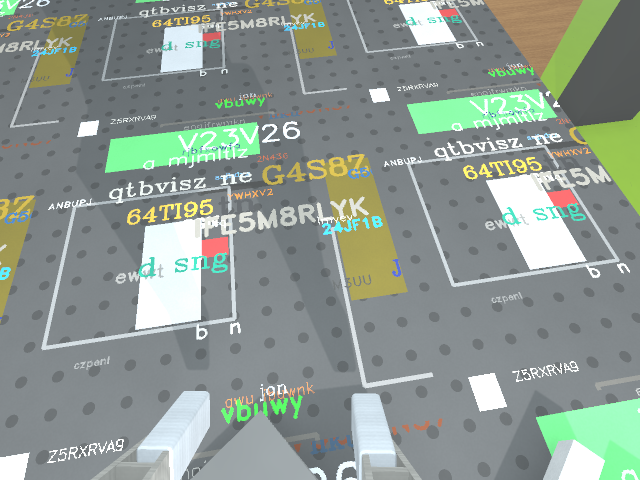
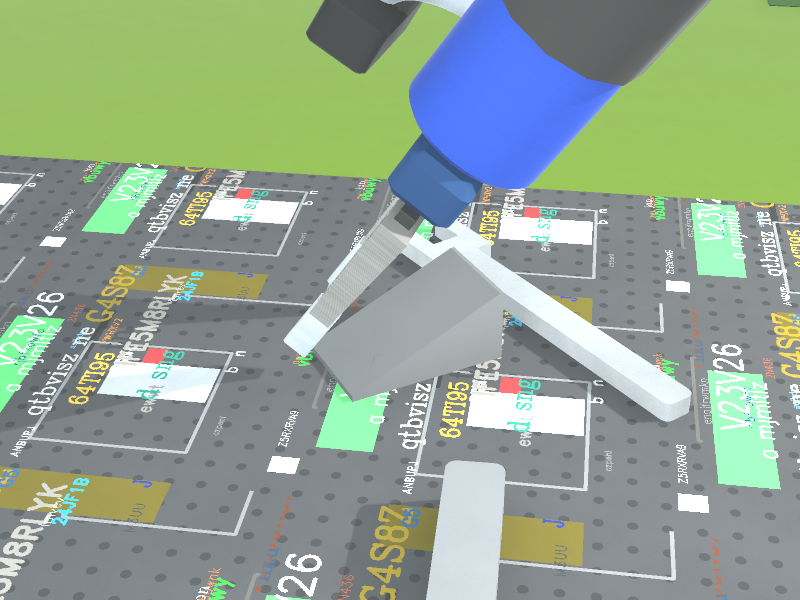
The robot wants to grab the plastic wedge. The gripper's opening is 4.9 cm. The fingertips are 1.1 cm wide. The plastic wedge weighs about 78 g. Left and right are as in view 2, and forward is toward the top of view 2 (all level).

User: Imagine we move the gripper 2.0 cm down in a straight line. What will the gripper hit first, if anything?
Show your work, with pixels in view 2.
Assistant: Path of the gripper's tip: (319, 313) to (320, 346)
Height above the table: 1.6 cm to -0.4 cm
After 1.3 cm, a finger hits the table at (310, 370).
Answer: The table
